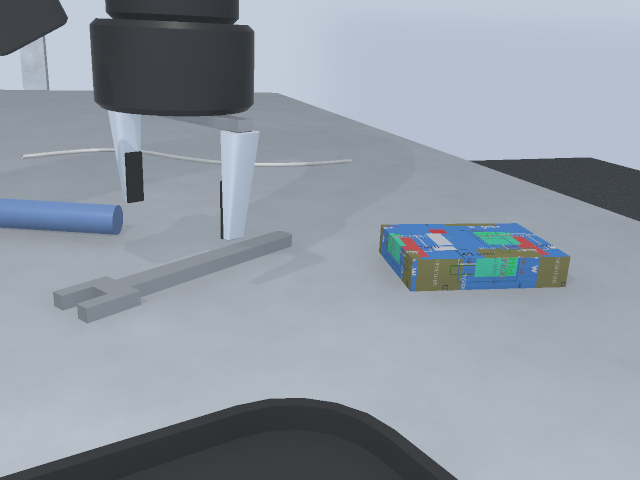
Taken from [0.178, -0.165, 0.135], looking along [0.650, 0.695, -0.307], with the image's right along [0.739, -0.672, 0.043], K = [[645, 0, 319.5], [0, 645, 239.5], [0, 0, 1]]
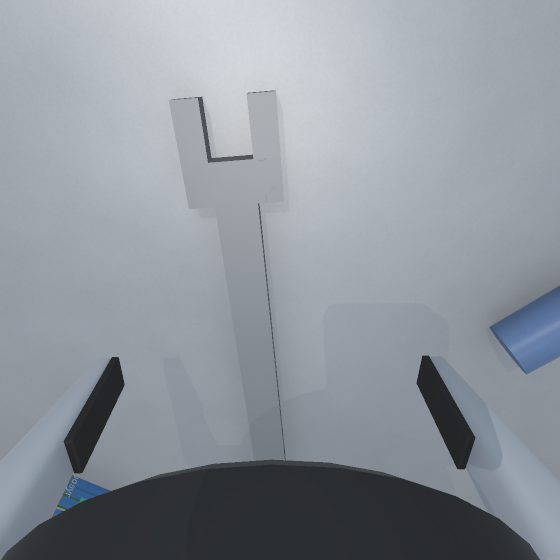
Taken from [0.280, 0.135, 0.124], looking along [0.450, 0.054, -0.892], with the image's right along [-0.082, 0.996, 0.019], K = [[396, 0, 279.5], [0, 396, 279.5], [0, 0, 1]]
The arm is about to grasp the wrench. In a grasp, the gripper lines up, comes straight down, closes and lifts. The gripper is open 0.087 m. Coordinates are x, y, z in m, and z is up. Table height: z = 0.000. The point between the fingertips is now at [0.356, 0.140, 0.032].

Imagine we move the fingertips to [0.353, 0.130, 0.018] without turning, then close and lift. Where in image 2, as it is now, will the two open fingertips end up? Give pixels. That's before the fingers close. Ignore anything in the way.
[103, 332] and [375, 331]

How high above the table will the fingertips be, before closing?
0.018 m

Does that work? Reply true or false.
false
